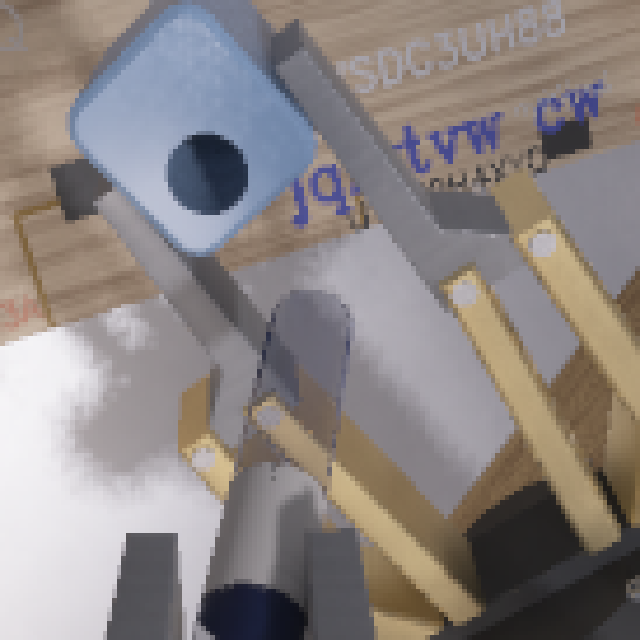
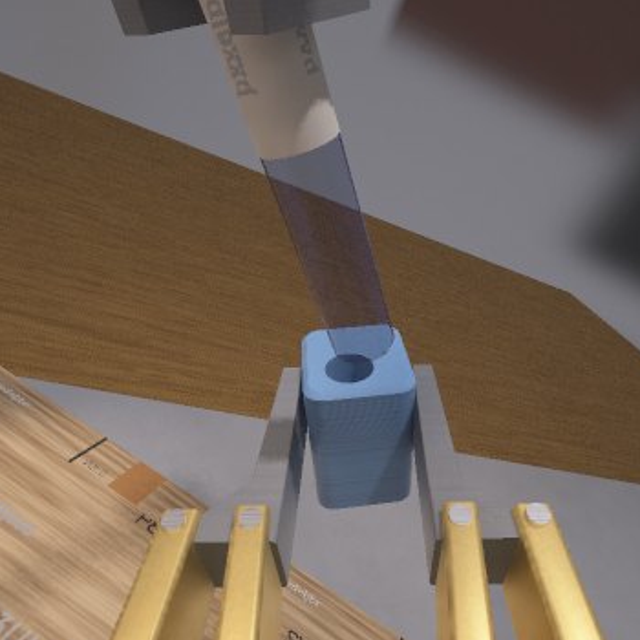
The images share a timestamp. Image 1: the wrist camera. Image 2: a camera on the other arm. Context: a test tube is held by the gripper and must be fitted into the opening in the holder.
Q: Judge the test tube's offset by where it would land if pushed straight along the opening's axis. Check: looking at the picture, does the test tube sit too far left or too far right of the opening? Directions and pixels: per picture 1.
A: Too far right

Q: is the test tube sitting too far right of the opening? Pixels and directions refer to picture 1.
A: yes

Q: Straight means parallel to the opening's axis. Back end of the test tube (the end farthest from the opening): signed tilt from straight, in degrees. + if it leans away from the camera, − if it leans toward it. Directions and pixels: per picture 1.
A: 12°

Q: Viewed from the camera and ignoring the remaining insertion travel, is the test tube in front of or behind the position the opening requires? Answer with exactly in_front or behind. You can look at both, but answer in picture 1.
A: behind

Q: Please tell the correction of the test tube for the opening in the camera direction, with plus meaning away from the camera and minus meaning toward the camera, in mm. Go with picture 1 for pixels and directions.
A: -14.1 mm

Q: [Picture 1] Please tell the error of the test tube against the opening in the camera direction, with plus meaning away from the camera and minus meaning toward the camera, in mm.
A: +14.1 mm

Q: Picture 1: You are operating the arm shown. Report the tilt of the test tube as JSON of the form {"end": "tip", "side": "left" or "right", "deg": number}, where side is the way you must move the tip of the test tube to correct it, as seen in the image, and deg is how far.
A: {"end": "tip", "side": "left", "deg": 7}

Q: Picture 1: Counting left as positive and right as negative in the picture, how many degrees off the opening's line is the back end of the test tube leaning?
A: 7°
